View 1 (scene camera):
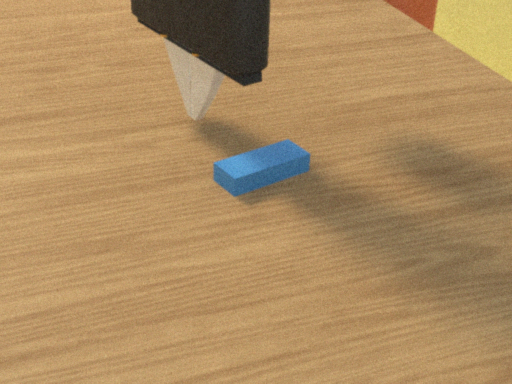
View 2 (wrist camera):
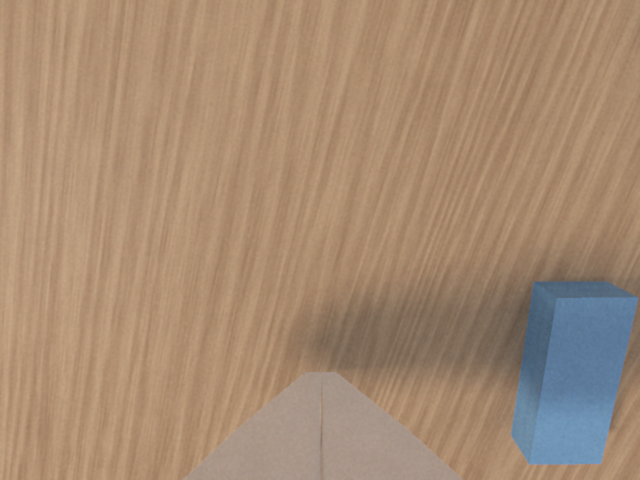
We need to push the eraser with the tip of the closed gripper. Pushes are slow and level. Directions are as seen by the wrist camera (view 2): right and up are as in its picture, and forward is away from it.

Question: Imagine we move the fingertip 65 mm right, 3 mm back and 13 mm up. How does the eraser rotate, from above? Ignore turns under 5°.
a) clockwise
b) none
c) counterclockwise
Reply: a

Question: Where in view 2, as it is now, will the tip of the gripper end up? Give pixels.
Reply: (565, 335)

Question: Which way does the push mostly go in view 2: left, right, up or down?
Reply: right
